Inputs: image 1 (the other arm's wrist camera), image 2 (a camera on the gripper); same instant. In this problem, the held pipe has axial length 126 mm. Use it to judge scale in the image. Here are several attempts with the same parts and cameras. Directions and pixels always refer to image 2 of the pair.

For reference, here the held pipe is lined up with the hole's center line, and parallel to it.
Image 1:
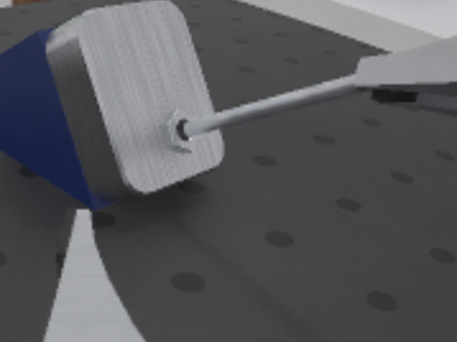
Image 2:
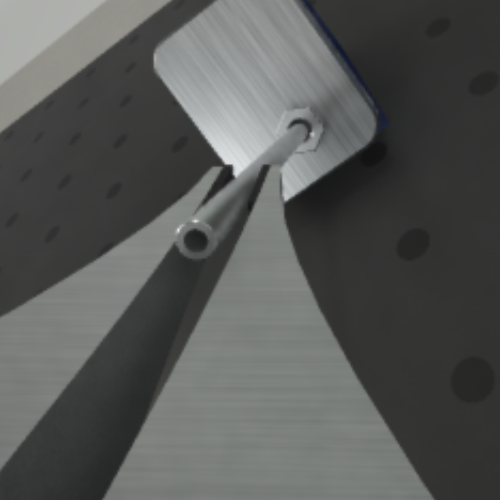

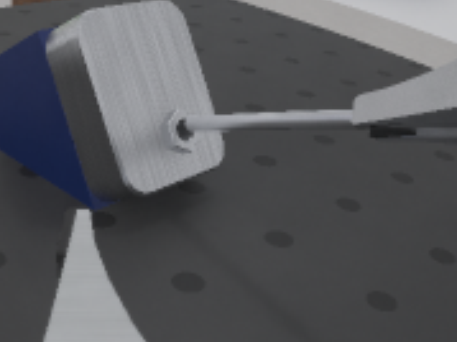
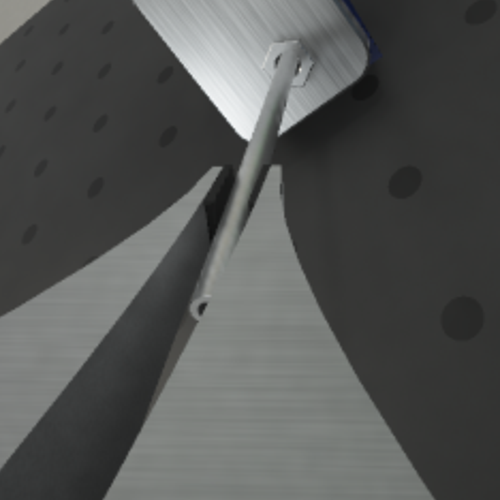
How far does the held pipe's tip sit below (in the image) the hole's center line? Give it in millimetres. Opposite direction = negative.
-2.8
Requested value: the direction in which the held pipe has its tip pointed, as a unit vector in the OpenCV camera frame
[0.03, -0.49, 0.87]

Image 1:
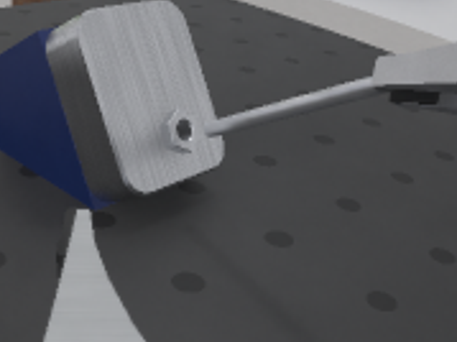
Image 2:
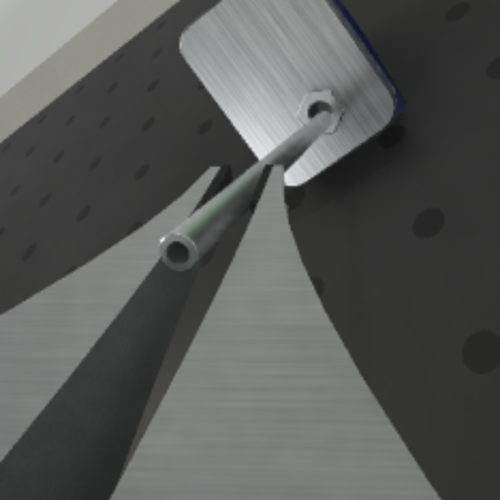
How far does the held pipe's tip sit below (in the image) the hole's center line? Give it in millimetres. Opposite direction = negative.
1.1
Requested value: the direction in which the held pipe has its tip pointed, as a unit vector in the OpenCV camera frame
[0.15, -0.25, 0.96]
